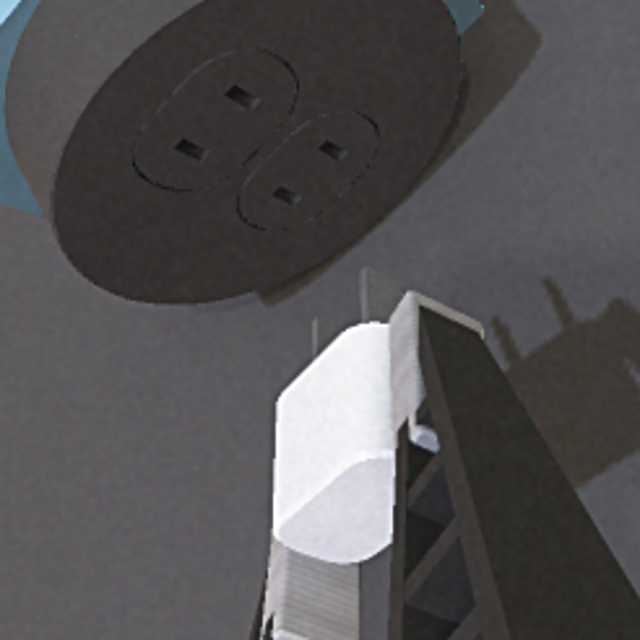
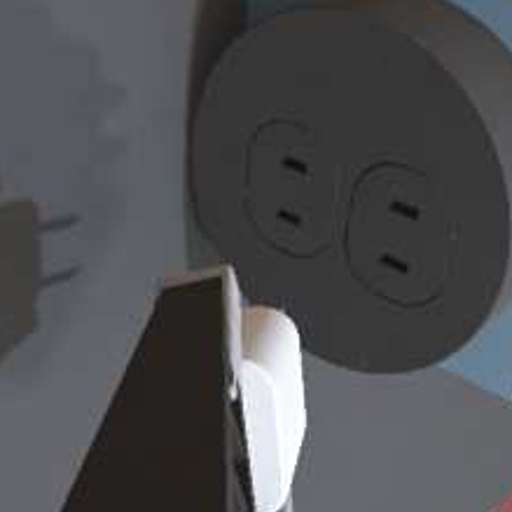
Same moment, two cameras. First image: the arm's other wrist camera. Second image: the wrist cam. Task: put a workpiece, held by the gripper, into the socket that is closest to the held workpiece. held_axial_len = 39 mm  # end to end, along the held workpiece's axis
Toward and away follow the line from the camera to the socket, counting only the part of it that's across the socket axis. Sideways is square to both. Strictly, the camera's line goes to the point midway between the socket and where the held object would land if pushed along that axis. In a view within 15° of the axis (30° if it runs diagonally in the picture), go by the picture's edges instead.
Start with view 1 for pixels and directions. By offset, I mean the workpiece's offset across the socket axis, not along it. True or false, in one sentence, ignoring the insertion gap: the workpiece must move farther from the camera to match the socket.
True, it must move farther from the camera.
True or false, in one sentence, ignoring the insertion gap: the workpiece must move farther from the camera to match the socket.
True, it must move farther from the camera.
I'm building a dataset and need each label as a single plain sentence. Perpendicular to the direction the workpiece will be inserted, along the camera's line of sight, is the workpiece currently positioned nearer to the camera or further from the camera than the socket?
It is positioned nearer to the camera.
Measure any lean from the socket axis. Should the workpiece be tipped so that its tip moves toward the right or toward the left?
Its tip should move toward the left.
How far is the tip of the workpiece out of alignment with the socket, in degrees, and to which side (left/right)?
21.6 degrees, right
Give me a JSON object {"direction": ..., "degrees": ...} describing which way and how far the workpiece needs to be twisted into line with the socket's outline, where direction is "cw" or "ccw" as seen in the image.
{"direction": "cw", "degrees": 15.4}
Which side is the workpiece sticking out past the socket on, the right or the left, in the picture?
right
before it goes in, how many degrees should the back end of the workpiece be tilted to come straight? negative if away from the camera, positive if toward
-21.3°
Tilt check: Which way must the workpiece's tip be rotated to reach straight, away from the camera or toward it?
The tip must be rotated 21.3° toward the camera.
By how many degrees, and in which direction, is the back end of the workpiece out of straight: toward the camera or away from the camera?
21.3°, toward the camera
